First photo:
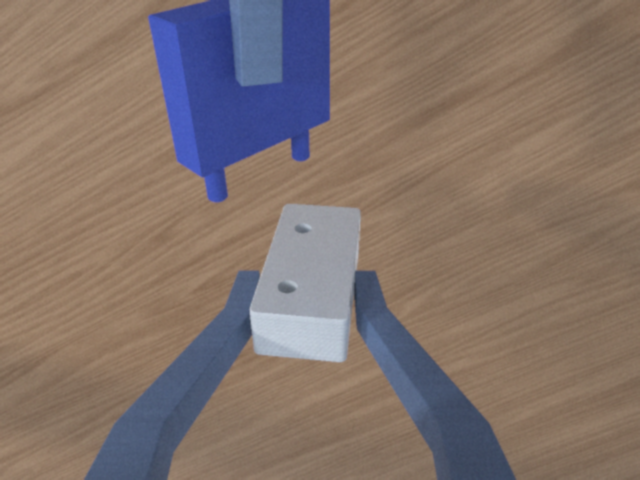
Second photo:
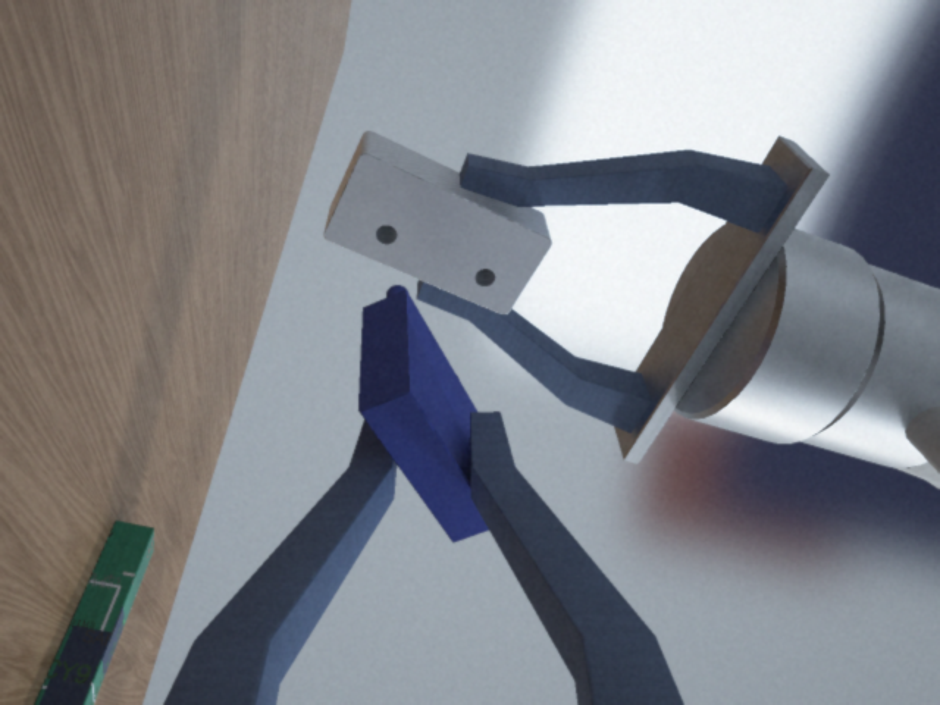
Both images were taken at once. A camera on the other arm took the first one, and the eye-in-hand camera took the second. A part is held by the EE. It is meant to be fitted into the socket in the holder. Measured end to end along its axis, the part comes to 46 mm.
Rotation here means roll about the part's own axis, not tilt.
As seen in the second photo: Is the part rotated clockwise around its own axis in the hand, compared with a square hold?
no
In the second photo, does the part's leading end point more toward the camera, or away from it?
away
